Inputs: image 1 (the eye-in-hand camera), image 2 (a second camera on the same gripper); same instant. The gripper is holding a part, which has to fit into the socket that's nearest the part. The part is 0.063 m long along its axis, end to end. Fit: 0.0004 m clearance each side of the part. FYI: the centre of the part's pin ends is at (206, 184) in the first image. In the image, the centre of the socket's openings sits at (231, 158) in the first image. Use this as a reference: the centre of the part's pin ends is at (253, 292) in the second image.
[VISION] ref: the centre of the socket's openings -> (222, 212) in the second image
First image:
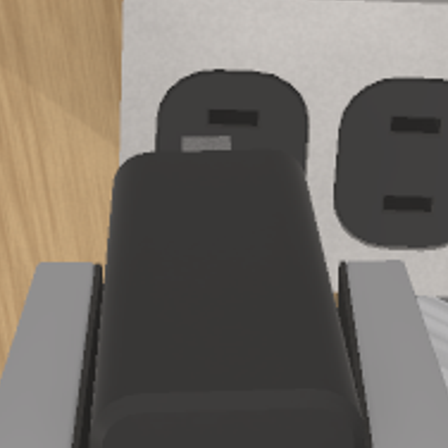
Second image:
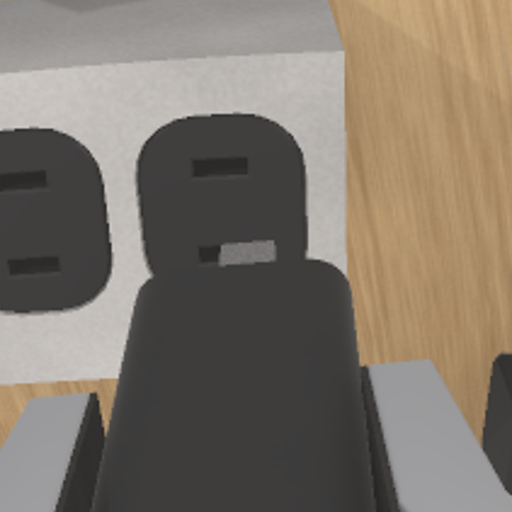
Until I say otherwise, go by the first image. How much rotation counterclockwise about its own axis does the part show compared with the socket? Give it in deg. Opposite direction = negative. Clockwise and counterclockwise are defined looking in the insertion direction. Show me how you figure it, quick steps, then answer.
Across its tip, its midline runs from (182, 185) to (230, 183)
Matched to the socket, that would run from (182, 183) to (230, 185)
So it's rolled about 3° counterclockwise
=> 3
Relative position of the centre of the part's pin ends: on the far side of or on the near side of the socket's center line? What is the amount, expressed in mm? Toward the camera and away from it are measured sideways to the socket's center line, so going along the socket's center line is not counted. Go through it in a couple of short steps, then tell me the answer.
The first image: tip at (206, 184), socket at (231, 158)
The second image: tip at (253, 292), socket at (222, 212)
Let g be the gap along the axis, d the offset away from the first image's camera, and s the offset to the right in the first image
s ≈ -3.5 mm
In the first image it looks 3.3 mm out along the axis: 0.44 g + 0.9 d + 0.02 s = 3.3
In the second image it looks 9.6 mm out along the axis: 0.42 g - 0.9 d + 0.12 s = 9.6
Solving: g = 15.6 mm, d = -3.9 mm
=> 3.9 mm to the near side
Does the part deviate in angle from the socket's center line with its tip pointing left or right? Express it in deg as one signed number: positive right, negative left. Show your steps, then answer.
Tip at (206, 184)
50 mm back along its center line: (222, 429)
If it were straight, that would be at (203, 432)
The difference has a component of 19.1 px right
At about 10.62 px/mm, that's 19.1 / 10.62 = 1.8 mm
Its tail end leans asin(1.8 / 50) = 2° that way, so its tip points left
=> -2
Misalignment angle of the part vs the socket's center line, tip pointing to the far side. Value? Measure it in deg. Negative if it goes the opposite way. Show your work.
If it were straight, the part would be seen about 27° from end-on
It's seen about 27° from end-on
Its tail end leans 27 - 27 = 0°
=> 0
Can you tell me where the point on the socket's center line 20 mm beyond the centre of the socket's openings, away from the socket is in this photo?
(233, 227)
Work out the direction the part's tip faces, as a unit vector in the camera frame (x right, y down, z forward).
[-0.03, -0.29, 0.96]
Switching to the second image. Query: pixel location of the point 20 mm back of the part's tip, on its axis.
(250, 385)
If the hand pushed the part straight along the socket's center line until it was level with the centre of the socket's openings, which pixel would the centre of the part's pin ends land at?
(252, 236)
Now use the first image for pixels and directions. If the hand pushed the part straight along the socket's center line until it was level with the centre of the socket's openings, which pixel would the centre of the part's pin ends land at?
(207, 134)
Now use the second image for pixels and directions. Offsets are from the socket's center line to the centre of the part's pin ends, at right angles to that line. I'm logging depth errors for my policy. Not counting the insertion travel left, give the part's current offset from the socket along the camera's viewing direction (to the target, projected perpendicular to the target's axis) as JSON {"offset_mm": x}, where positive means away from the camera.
{"offset_mm": 3.5}
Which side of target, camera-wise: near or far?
Far.
